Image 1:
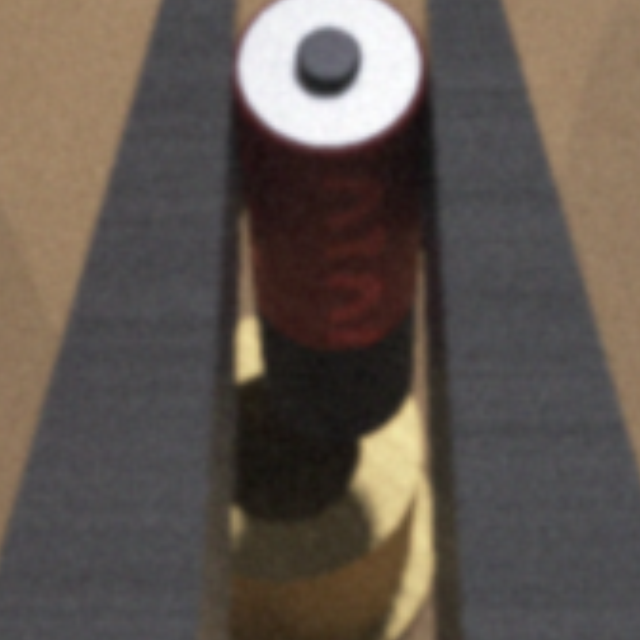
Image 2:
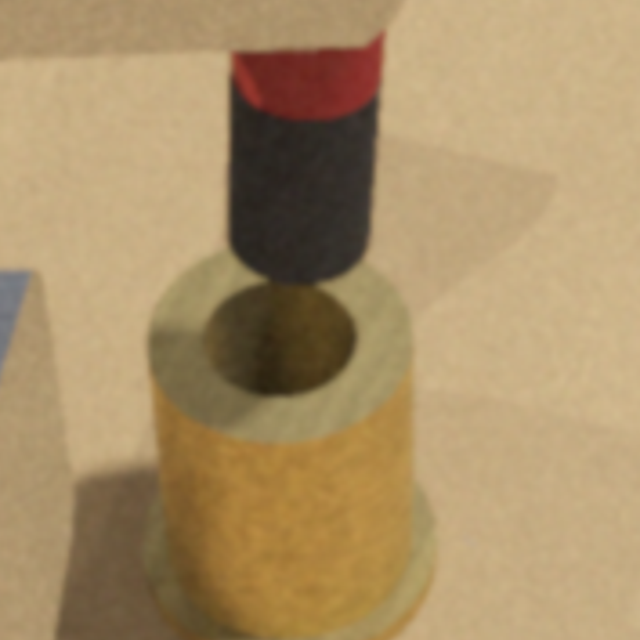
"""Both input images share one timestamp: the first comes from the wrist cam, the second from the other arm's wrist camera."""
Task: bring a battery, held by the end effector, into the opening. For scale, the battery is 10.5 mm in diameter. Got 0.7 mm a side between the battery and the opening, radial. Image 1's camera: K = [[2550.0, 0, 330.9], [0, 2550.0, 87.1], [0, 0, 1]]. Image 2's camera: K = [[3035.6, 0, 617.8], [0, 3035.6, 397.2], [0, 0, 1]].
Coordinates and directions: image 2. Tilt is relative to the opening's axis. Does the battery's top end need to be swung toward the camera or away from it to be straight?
The top end needs to be swung toward the camera.
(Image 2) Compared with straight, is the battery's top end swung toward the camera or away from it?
The top end is swung away from the camera.
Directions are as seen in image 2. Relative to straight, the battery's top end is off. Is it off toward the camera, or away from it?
away
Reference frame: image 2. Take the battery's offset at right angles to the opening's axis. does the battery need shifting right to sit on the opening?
no
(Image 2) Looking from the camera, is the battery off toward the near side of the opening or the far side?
Near side
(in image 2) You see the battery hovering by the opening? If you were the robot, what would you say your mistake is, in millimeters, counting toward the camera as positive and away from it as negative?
+4 mm
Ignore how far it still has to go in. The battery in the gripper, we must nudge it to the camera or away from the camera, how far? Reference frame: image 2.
Away from the camera, 4 mm.
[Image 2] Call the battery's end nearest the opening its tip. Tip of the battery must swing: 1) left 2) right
2
